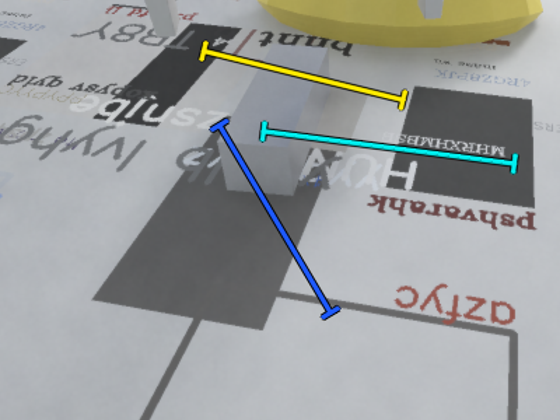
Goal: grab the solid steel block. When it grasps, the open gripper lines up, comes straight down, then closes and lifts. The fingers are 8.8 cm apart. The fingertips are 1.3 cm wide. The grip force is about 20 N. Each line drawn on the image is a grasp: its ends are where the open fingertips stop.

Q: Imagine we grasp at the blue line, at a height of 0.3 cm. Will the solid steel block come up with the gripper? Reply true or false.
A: false
